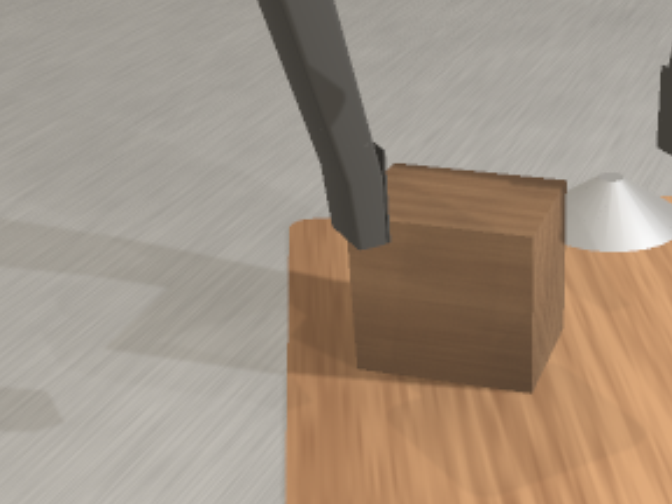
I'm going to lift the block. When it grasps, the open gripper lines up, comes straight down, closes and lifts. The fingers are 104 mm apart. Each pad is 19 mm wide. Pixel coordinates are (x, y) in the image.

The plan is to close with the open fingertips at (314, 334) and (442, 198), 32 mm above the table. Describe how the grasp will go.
It's held firmly, and lifts cleanly.
